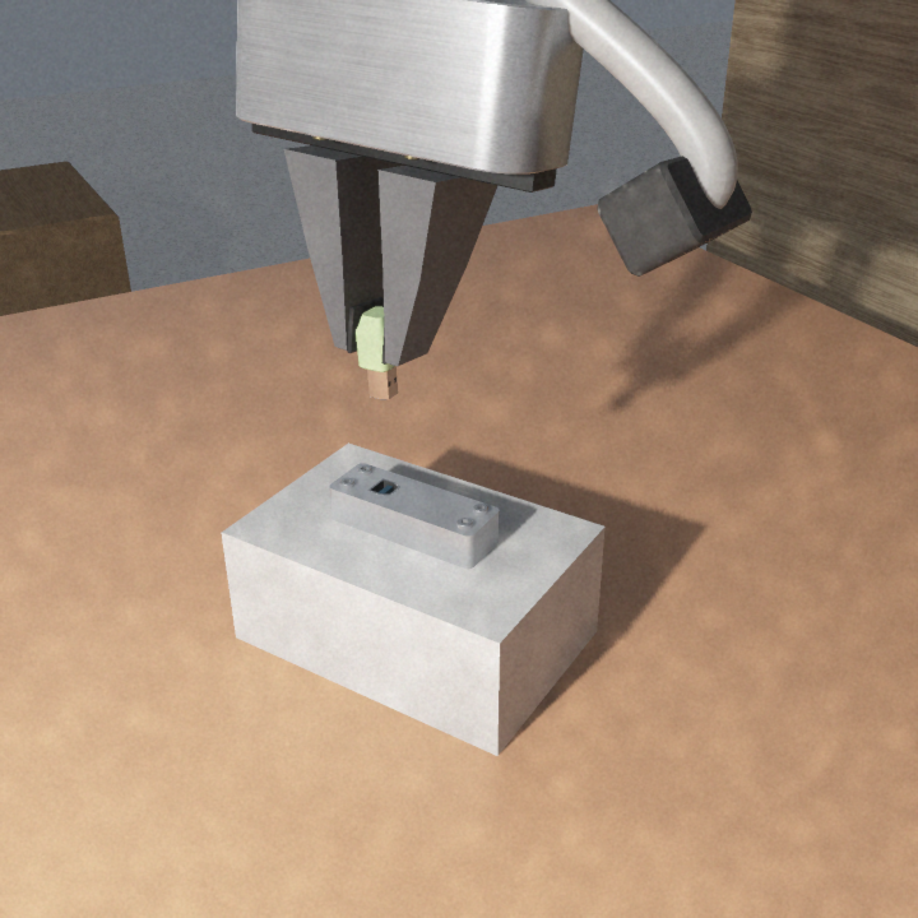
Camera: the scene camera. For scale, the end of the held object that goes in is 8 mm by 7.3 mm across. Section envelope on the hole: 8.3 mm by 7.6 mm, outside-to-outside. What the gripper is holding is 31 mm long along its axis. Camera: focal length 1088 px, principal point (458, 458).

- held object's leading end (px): (385, 394)
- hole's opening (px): (385, 487)
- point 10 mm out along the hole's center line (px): (384, 464)
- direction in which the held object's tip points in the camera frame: [0.04, 0.87, 0.49]
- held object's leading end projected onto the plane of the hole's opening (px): (388, 483)
